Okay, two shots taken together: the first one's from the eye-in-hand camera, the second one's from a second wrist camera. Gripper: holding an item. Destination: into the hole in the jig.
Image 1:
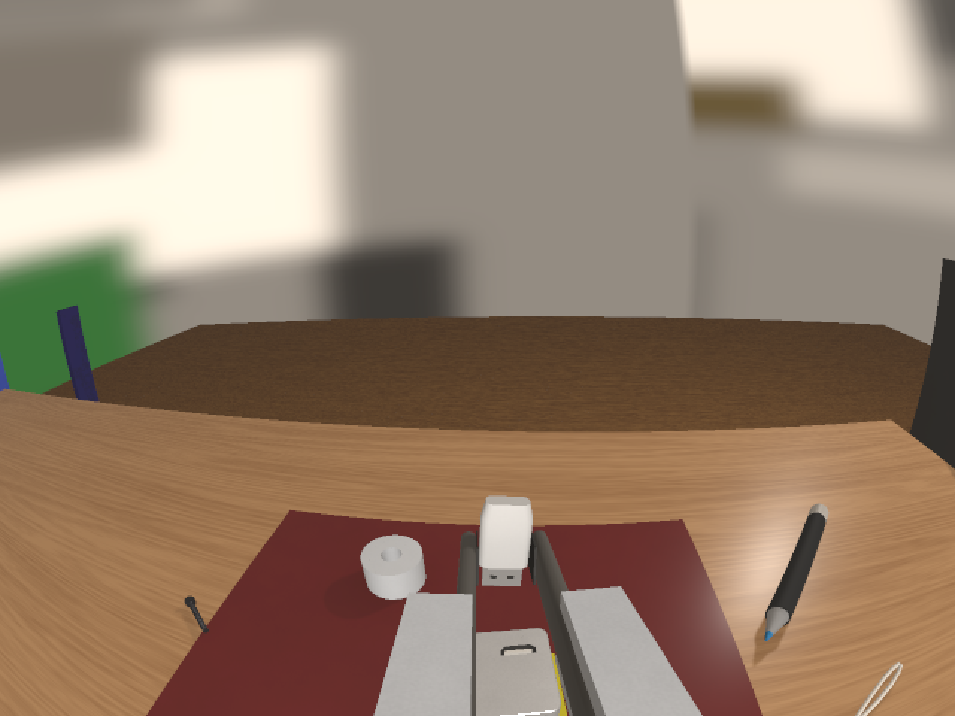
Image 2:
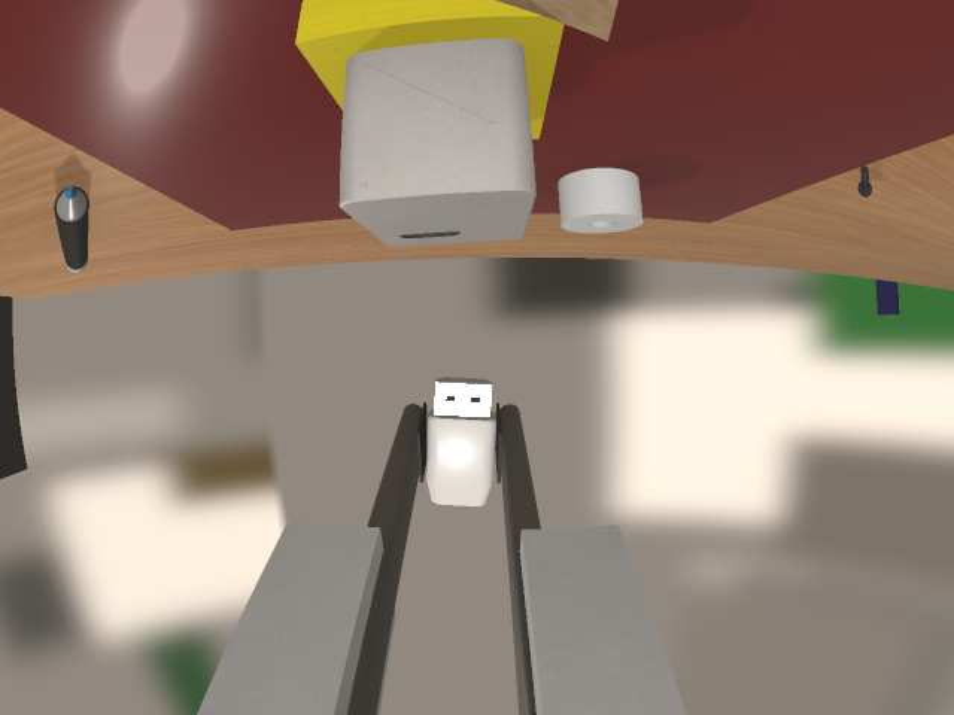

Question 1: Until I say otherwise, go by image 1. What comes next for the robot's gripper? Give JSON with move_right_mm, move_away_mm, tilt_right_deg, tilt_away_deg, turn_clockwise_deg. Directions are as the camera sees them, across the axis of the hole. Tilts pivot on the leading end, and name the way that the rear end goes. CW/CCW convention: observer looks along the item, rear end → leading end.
{"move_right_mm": 6.8, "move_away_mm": -6.2, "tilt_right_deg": -5, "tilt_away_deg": -11, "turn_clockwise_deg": -2}
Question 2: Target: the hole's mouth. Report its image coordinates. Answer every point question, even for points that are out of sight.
(518, 649)
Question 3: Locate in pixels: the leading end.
(500, 582)
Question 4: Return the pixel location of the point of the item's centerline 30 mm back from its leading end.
(507, 512)
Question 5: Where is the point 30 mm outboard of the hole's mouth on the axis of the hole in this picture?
(519, 604)
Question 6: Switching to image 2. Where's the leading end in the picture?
(464, 380)
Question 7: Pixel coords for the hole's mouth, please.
(430, 235)
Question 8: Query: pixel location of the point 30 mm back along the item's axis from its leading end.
(459, 485)
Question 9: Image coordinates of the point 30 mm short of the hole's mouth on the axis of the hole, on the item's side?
(435, 360)
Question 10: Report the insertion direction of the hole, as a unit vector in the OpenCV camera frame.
[-0.04, -1.00, -0.05]
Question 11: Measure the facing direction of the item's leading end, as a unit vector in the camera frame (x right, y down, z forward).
[0.05, -0.97, -0.23]
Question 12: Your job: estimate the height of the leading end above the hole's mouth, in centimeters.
3.55 cm
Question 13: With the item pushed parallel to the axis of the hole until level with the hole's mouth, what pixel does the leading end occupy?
(458, 239)
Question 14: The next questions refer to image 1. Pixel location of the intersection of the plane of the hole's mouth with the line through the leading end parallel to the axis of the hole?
(501, 638)
